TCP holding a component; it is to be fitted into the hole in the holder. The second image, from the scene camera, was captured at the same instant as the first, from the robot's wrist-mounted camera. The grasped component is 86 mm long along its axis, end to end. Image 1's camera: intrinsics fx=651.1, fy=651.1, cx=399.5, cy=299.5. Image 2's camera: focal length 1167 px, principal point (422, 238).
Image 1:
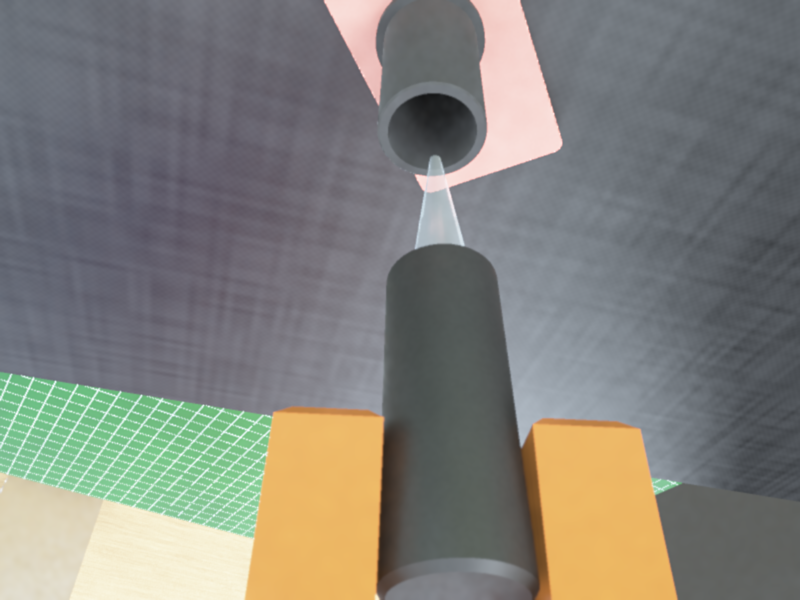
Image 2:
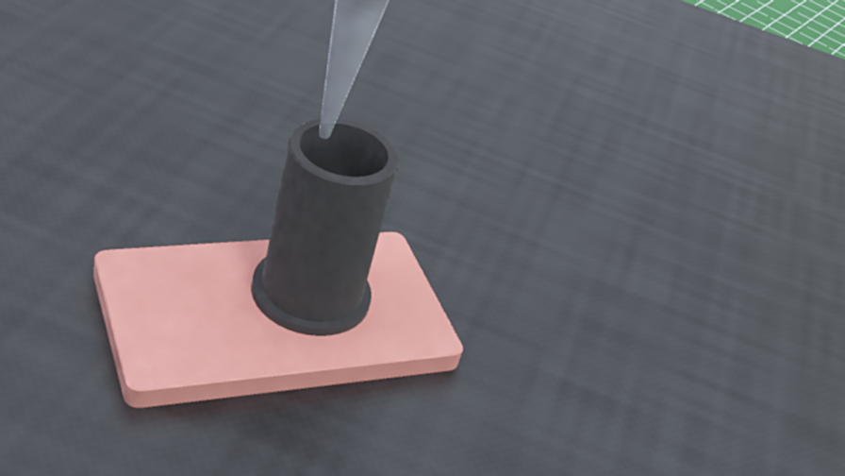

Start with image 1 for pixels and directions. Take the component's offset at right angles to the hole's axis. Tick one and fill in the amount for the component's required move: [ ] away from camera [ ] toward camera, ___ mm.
Toward camera, 5 mm

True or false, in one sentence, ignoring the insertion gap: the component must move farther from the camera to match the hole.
False, it must not move farther from the camera.

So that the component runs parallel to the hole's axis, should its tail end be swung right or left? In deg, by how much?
1 degree left

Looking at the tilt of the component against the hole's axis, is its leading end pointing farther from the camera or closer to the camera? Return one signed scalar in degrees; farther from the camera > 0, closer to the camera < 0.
3

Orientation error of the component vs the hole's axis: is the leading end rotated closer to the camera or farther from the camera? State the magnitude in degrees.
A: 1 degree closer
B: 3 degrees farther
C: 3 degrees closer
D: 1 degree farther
B
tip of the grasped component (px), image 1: (435, 159)
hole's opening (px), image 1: (432, 133)
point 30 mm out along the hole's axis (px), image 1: (434, 234)
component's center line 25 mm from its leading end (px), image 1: (439, 239)
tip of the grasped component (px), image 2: (324, 135)
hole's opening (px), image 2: (344, 149)
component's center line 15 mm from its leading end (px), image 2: (341, 71)
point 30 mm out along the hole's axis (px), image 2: (375, 16)
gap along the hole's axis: 3 mm
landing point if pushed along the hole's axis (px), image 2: (321, 146)
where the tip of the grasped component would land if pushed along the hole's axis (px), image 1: (435, 151)
